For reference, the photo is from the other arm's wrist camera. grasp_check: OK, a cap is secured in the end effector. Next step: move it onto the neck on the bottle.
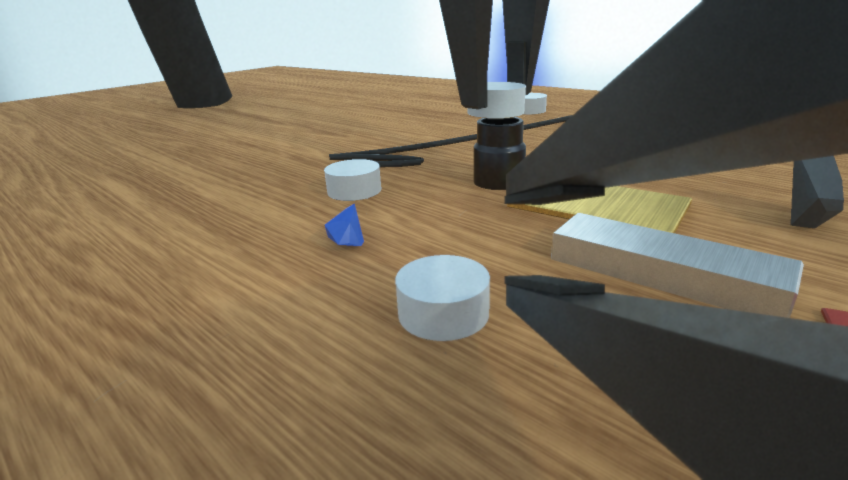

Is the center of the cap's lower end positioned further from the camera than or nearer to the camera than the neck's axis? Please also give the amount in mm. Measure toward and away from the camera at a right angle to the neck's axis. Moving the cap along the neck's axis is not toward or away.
Hard to tell from this view: probably between 8 mm nearer and 3 mm further. A closer look or another angle would help.
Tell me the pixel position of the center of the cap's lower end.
(495, 112)
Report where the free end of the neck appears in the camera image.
(500, 120)
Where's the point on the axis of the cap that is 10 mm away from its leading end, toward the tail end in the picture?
(496, 95)
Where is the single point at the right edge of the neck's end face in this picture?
(522, 120)
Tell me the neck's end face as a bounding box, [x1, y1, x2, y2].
[478, 115, 522, 125]
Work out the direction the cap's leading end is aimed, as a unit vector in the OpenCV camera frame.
[0.03, 0.90, 0.43]
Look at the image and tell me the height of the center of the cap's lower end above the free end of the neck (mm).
4
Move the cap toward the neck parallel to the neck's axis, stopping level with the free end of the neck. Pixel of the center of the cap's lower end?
(495, 120)
